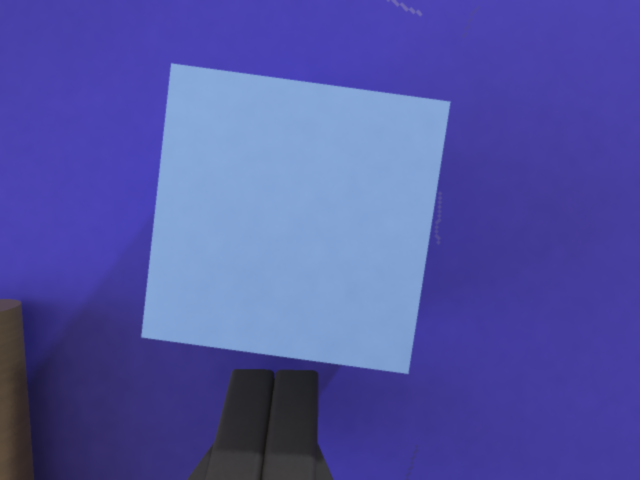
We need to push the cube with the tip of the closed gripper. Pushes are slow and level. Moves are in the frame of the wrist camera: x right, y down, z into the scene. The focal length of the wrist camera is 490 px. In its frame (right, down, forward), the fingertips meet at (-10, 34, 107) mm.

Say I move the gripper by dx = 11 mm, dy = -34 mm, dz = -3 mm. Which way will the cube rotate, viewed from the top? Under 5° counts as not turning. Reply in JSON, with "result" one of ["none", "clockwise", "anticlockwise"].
{"result": "anticlockwise"}
